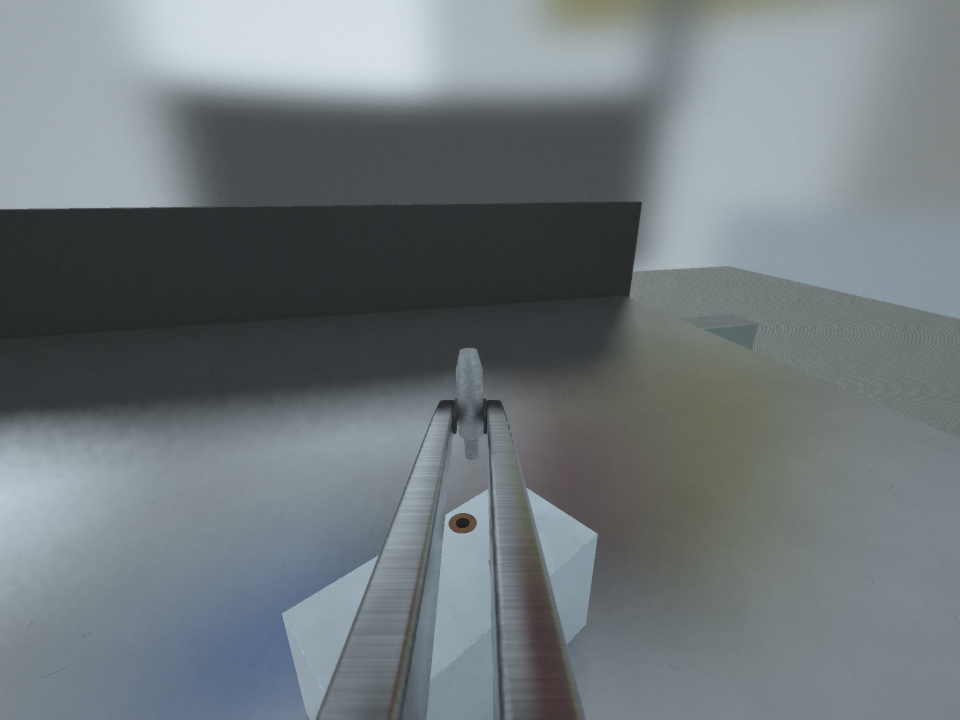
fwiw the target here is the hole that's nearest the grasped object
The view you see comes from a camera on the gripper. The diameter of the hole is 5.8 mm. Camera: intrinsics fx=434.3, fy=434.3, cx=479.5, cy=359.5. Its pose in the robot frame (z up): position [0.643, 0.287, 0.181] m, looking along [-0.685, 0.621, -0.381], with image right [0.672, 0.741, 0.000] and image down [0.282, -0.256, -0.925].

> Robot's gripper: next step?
Shift the grasped object 4 mm left and 2 mm closer to the camera. Then slide it straight in.
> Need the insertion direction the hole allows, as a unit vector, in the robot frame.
[0.00, 0.00, -1.00]
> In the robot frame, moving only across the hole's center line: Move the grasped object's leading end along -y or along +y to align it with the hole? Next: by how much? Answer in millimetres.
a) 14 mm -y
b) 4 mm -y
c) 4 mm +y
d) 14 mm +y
b
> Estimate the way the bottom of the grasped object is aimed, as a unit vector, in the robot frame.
[0.01, 0.02, -1.00]
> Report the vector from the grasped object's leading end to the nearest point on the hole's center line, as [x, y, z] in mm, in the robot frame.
[-1.0, -4.4, 0.0]
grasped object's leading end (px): (472, 457)
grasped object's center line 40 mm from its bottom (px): (468, 362)
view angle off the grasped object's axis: 54.8°
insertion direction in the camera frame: [0.00, 0.92, 0.38]
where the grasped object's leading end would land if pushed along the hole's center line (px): (472, 519)
